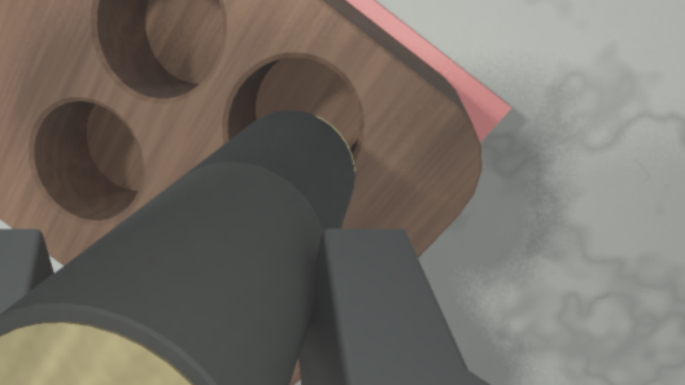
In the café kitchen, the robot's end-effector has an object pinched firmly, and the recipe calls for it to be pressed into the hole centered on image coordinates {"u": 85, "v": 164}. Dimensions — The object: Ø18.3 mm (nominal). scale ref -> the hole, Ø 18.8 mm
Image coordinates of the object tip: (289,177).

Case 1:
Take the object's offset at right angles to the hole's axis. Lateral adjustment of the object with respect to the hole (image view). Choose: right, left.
Left
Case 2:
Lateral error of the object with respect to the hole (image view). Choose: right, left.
Right
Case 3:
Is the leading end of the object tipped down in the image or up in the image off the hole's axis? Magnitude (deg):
0°
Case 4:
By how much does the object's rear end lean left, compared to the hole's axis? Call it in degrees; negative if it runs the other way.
0
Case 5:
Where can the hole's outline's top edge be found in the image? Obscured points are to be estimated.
(79,101)
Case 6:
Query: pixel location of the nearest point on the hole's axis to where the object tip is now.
(78,167)
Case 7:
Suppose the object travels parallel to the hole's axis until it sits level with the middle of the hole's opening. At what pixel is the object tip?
(292,173)
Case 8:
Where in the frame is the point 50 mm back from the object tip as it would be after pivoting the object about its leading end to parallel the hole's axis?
(181,332)
